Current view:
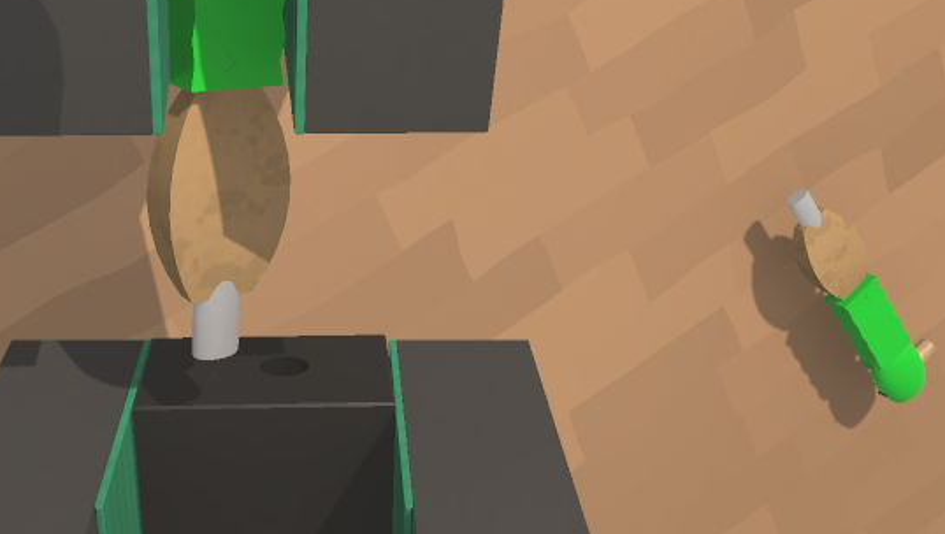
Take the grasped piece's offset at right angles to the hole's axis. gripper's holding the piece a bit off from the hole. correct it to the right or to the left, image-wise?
to the right
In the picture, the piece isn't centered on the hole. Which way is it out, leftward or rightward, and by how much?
Leftward, 5 mm
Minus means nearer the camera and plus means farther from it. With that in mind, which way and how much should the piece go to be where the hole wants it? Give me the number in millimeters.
+8 mm
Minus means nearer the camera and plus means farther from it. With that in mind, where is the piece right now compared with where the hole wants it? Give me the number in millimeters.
-8 mm
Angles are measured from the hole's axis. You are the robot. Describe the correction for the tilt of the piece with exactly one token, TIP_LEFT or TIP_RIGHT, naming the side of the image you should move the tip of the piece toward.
TIP_RIGHT
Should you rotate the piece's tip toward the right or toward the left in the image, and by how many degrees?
Toward the right, 3.7°
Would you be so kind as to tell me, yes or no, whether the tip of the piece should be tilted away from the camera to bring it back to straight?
Yes
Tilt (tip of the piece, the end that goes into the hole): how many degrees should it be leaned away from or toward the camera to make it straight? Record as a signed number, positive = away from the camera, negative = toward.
6.9°
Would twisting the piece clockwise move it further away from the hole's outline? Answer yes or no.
No
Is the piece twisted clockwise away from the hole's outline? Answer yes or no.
No
